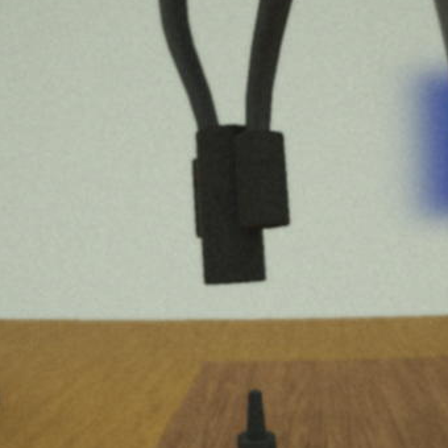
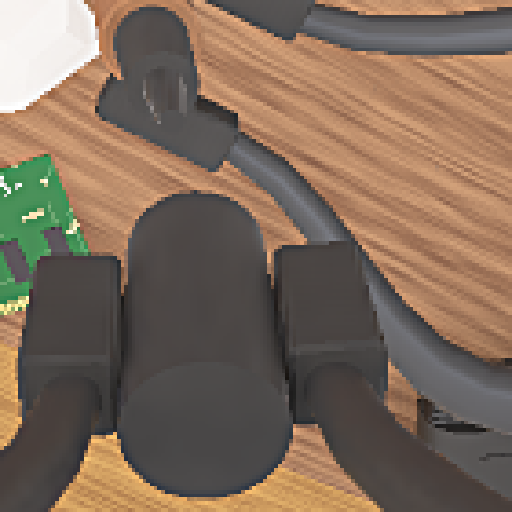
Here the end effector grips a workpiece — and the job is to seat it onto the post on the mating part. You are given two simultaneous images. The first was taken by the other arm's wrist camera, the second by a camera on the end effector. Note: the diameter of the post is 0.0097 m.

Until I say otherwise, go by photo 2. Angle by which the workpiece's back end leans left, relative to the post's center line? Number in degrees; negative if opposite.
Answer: 5
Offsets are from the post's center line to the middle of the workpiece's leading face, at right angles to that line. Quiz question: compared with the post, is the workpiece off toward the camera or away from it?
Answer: Away from it
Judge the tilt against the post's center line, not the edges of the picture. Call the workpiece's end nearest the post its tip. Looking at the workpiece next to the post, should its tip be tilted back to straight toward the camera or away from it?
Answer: Its tip should be tilted back toward the camera.
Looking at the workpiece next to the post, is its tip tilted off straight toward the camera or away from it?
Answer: Its tip is tilted off away from the camera.
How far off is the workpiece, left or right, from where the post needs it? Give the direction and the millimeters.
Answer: 1 mm left
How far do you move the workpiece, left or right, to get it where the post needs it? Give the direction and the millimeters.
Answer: 1 mm right
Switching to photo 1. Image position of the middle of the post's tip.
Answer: (254, 391)
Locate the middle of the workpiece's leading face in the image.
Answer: (235, 283)
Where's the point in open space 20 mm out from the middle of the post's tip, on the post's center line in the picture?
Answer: (251, 300)
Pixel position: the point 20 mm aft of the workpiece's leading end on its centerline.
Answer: (229, 186)
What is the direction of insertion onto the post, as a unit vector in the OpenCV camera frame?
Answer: [0.03, 0.99, 0.11]
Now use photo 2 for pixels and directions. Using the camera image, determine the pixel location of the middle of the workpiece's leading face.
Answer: (196, 250)
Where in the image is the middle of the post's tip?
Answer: (171, 121)
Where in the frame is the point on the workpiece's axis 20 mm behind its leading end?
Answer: (201, 356)
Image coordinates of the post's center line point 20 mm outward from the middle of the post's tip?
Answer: (192, 198)
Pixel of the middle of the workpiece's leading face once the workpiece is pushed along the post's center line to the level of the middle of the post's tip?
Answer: (171, 152)
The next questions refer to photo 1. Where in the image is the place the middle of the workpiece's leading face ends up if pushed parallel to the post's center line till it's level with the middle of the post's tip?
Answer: (239, 394)
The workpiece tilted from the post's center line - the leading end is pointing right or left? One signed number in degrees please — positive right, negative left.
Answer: 2
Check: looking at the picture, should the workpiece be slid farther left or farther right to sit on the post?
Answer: Farther right
